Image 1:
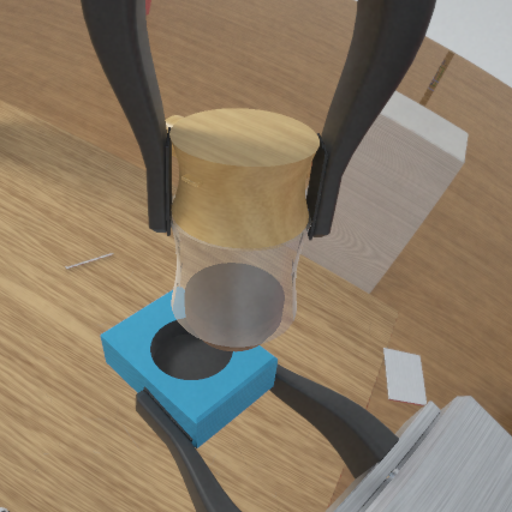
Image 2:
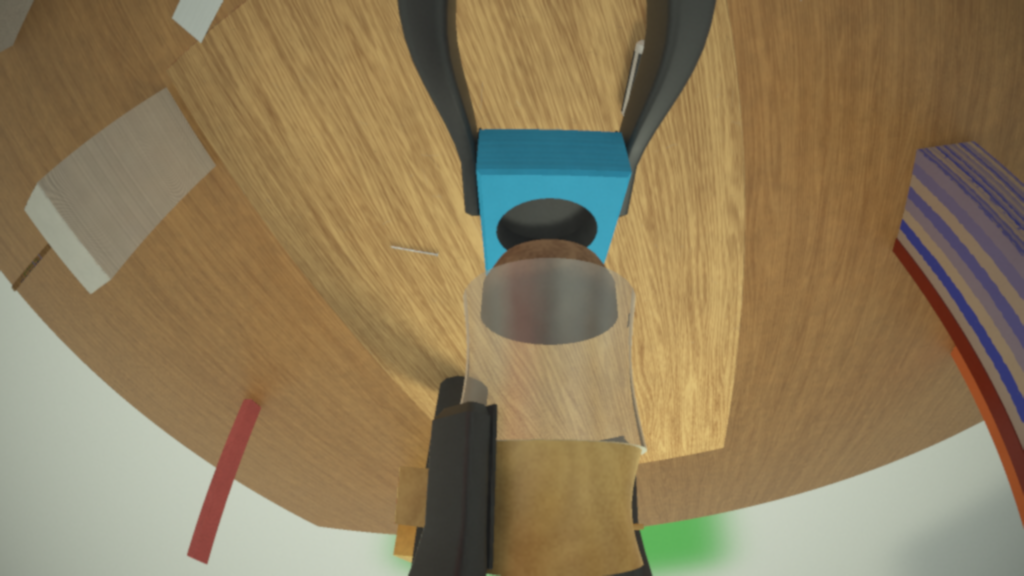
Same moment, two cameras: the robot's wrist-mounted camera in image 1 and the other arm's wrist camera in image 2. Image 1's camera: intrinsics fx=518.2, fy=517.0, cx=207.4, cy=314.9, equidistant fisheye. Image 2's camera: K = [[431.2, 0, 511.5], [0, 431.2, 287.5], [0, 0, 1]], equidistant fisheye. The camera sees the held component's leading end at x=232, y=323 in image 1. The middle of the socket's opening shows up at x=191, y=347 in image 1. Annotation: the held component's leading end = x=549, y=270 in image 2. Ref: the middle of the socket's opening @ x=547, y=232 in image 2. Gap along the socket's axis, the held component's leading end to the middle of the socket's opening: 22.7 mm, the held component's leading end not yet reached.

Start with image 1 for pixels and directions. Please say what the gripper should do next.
Tilt the held component's rear end 3° closer to the camera, pivoting on its leading end. Move the held component 12 mm left and 10 mm farther from the camera. Then push it straight in.
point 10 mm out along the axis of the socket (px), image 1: x=191, y=326
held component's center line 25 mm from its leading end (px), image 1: x=237, y=251
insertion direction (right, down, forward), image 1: [-0.01, 0.70, 0.72]
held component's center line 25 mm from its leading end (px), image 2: x=548, y=386
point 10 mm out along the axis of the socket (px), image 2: x=548, y=263
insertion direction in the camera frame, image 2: [0.00, -0.86, 0.51]
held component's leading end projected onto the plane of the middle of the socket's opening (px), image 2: x=544, y=191
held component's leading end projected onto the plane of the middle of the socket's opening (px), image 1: x=229, y=372
